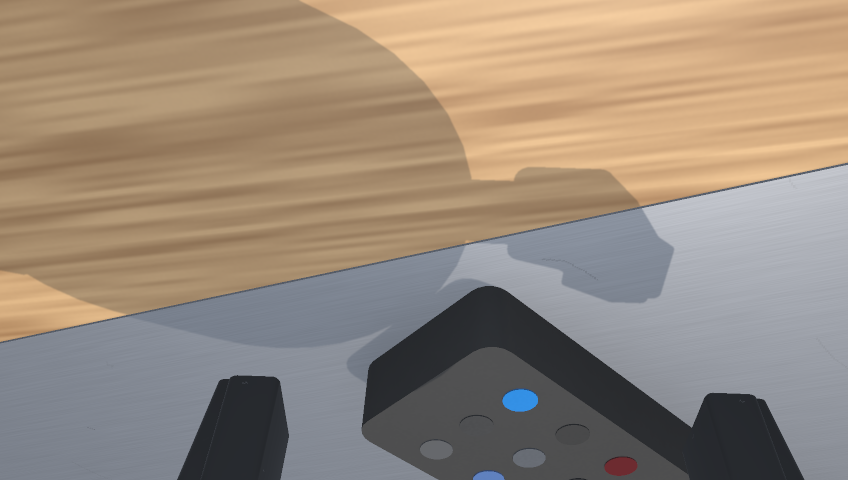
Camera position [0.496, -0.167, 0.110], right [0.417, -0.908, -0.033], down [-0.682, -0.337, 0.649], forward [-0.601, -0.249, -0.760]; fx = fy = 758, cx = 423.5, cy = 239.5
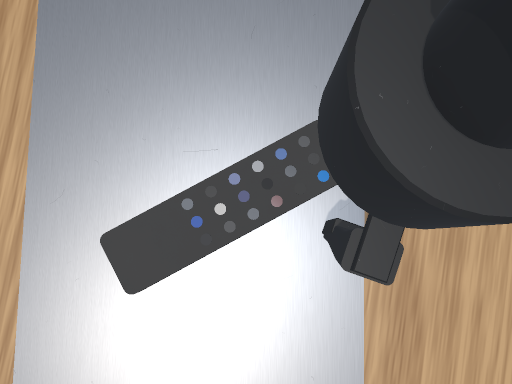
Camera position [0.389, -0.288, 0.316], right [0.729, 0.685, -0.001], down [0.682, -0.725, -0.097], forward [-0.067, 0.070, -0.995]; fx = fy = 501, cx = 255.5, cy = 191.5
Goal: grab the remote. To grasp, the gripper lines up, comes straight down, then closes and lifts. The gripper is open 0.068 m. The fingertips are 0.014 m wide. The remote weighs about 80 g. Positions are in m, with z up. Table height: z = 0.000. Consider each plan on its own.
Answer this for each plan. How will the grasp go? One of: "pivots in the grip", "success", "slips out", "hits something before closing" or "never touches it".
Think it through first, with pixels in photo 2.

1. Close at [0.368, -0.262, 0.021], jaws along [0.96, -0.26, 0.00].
Open fingertips: [230, 136] and [289, 233]
Their height above the table: 0.021 m
Way in: clear.
Between the pads: nothing. They close 0.005 m short of it.
Answer: never touches it

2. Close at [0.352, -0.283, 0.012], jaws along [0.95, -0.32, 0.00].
Open fingertips: [191, 144] and [243, 242]
Their height above the table: 0.012 m
Way in: clear.
The fingers overlap it by 0.005 m from their tips.
Width at the pads: 0.040 m
Once gripped, the pads press on it head-on.
Weight: about 80 g
Center of mass: [227, 206], 0.002 m horizontally from the middle of where it's gripped
The pads can hold that.
Answer: success

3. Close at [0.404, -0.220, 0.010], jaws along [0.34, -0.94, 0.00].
Open fingertips: [328, 227] and [370, 126]
Their height above the table: 0.010 m
Way in: clear.
The fingers overlap it by 0.006 m from their tips.
They meet a corner or a slope.
That's too steep for friction to hold.
Answer: slips out

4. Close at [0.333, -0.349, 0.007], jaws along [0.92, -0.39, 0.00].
Open fingertips: [98, 199] and [141, 301]
Their height above the table: 0.007 m
Way in: clear.
The fingers overlap it by 0.009 m from their tips.
Width at the pads: 0.040 m
Once gripped, the pads press on it head-on.
Weight: about 80 g
Center of mass: [227, 206], 0.072 m horizontally from the middle of where it's gripped
The pads can hold that.
Answer: success

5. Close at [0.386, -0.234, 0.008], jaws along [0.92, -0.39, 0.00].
Open fingertips: [289, 124] and [335, 223]
Their height above the table: 0.008 m
Way in: clear.
The fingers overlap it by 0.009 m from their tips.
Width at the pads: 0.040 m
Once gripped, the pads press on it head-on.
Weight: about 80 g
Center of mass: [227, 206], 0.058 m horizontally from the middle of where it's gripped
The pads can hold that.
Answer: success

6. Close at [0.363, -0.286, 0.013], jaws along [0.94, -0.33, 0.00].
Open fingertips: [201, 159] and [252, 258]
Their height above the table: 0.013 m
Way in: clear.
The fingers overlap it by 0.003 m from their tips.
Width at the pads: 0.040 m
Once gripped, the pads press on it head-on.
Weight: about 80 g
Center of mass: [227, 206], 0.002 m horizontally from the middle of where it's gripped
The pads can hold that.
Answer: success

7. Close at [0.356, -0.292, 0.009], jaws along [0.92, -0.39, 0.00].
Open fingertips: [190, 159] and [234, 260]
Their height above the table: 0.009 m
Way in: clear.
The fingers overlap it by 0.007 m from their tips.
Width at the pads: 0.040 m
Once gripped, the pads press on it head-on.
Weight: about 80 g
Center of mass: [227, 206], 0.008 m horizontally from the middle of where it's gripped
The pads can hold that.
Answer: success

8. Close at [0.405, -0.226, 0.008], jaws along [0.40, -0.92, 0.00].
Open fingertips: [325, 237] and [360, 134]
Their height above the table: 0.008 m
Way in: clear.
The fingers overlap it by 0.008 m from their tips.
They meet a corner or a slope.
That's too steep for friction to hold.
Answer: slips out
